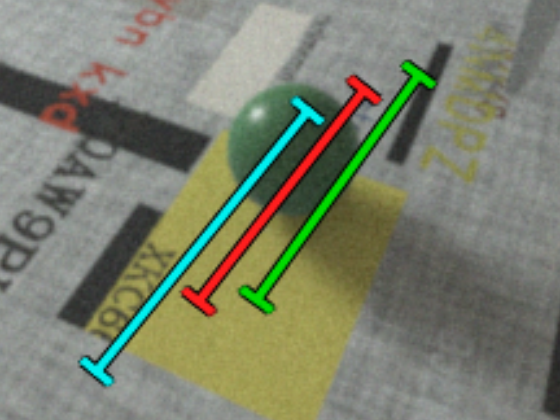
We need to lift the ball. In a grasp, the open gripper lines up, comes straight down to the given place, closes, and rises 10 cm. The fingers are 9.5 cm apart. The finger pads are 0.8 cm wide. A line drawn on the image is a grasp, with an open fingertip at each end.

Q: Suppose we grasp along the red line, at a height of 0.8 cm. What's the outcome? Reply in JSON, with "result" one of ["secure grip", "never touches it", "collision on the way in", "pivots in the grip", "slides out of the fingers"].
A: {"result": "secure grip"}
